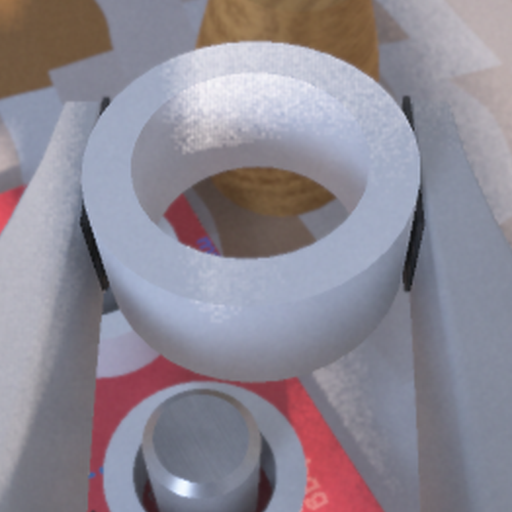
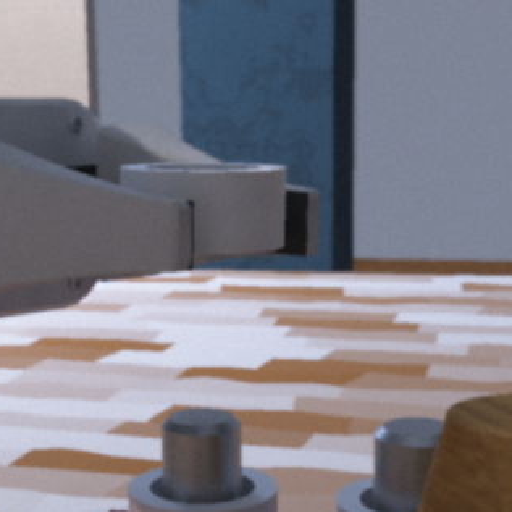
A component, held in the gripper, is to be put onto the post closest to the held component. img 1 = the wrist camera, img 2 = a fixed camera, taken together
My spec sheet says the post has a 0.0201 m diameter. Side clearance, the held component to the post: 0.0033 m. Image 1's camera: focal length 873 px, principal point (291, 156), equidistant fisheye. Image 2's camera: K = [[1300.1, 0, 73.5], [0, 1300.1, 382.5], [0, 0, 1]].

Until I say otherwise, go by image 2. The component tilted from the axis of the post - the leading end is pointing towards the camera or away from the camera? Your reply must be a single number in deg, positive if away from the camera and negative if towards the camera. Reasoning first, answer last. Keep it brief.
If it were straight, the component would be seen about 81° from end-on
It's seen about 84° from end-on
Its top leans 84 - 81 = 3° away from the camera, so its leading end points towards the camera
So: -3
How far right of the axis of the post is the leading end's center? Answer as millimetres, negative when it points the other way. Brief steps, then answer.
Leading end at (201, 245), post at (200, 416)
Gap along the axis ≈ 45.0 mm
Pushed straight on, it lands at (205, 430)
Its miss has a component of 4.1 px right
Scale that way ≈ 4.08 px/mm
Offset = 4.1 / 4.08 = 1.0 mm
So: 1.0
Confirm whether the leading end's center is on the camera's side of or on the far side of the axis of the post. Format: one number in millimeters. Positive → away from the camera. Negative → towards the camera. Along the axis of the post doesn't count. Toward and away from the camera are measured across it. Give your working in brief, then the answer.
Image 2: leading end at (201, 245), post at (200, 416)
Image 1: leading end at (255, 248), post at (200, 438)
Let g be the gap along the axis, d the offset away from image 2's camera, and s the offset to the right in image 2
s ≈ 1.0 mm
In image 2 it looks 40.0 mm out along the axis: 0.96 g + 0.28 d = 40.0
In image 1 it looks 9.2 mm across the axis (right is positive): -0.82 d - 0.57 s = 9.2
Solving: g = 45.1 mm, d = -11.9 mm
So: -11.9
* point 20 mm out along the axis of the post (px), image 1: (195, 389)
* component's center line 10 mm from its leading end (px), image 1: (252, 201)
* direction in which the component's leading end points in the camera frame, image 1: [0.00, 0.64, 0.77]
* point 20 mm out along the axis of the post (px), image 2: (199, 338)
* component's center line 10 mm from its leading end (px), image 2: (202, 202)
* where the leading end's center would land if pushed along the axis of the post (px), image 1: (250, 391)
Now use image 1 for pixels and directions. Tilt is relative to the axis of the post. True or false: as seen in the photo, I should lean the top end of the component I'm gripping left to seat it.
False
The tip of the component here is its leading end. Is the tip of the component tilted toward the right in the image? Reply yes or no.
yes
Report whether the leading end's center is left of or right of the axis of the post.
right
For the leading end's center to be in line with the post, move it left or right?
left
